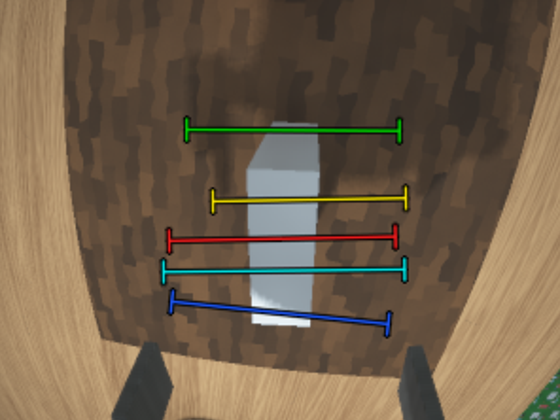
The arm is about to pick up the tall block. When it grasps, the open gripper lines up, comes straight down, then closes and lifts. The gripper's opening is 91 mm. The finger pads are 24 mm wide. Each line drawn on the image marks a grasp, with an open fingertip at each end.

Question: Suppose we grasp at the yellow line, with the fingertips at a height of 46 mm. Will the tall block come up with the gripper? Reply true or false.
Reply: true
